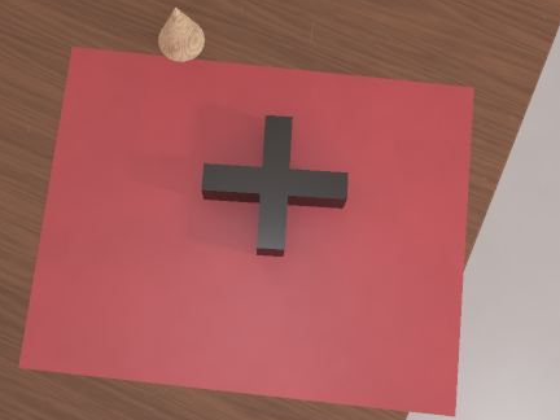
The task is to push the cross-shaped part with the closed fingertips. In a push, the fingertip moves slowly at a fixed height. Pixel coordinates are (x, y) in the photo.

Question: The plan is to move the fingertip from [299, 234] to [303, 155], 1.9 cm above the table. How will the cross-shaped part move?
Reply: It slides, and turns counterclockwise by about 40° (seen from above).
